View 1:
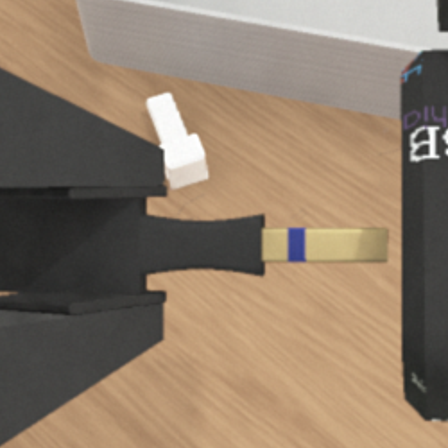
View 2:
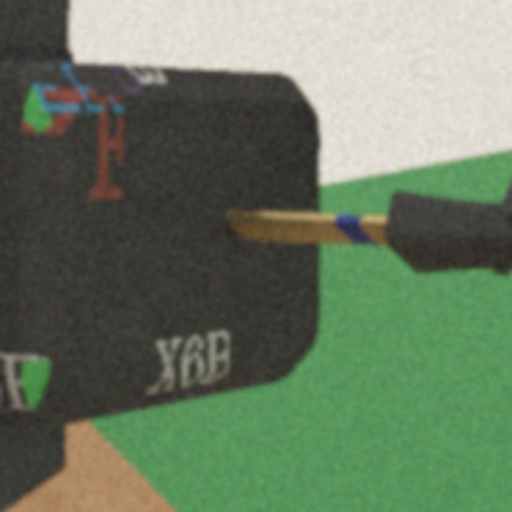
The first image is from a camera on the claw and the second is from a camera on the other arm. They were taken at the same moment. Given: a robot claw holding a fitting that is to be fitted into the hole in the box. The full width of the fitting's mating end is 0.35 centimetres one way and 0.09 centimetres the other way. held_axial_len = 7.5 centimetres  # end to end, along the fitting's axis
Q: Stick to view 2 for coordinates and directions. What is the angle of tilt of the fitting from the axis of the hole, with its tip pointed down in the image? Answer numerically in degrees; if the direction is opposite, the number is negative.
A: 0.0
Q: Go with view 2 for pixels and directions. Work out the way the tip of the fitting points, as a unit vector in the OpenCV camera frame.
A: [-0.83, 0.00, 0.56]
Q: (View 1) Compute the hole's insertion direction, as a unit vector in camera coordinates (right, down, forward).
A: [0.99, -0.01, -0.16]
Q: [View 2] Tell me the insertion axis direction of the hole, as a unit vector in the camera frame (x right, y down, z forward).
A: [-0.83, 0.00, 0.56]
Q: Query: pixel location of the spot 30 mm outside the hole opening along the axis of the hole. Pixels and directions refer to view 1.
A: (112, 266)
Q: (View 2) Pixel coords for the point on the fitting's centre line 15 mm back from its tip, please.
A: (441, 233)
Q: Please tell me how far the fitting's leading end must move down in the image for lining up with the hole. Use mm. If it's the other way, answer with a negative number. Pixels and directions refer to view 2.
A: 0
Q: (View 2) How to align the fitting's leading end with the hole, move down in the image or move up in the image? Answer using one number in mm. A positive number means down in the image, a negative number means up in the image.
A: 0
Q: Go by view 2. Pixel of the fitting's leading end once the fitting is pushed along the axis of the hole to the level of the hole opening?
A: (219, 224)
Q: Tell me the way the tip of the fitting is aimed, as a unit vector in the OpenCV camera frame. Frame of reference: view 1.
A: [0.99, -0.01, -0.16]
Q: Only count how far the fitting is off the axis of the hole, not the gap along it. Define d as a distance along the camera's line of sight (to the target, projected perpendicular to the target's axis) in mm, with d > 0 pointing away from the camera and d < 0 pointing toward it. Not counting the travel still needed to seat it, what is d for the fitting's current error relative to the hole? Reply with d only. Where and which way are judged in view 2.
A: -2
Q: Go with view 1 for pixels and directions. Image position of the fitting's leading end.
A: (387, 245)
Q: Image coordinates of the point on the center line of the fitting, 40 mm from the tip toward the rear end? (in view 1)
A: (9, 244)
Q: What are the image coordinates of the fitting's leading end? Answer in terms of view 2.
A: (238, 225)
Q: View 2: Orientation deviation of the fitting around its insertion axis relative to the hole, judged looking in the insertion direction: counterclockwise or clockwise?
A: clockwise
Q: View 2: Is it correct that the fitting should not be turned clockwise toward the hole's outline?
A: Yes
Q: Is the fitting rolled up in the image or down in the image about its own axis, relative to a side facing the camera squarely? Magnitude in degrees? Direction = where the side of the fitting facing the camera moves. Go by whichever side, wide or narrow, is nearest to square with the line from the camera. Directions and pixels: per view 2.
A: up, 21.6°
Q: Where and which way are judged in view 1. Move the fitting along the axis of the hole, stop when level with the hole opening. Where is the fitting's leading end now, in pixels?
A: (402, 245)
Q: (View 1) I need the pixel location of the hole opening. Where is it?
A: (402, 267)
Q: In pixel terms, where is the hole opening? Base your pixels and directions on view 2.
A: (237, 226)
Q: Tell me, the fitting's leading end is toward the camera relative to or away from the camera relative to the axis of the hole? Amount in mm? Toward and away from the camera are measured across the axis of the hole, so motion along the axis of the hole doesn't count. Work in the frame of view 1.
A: away, 1 mm
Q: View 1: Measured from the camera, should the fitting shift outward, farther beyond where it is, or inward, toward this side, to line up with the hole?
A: Inward
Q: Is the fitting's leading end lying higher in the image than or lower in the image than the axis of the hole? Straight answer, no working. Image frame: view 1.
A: higher
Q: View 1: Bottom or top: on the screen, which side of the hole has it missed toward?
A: top
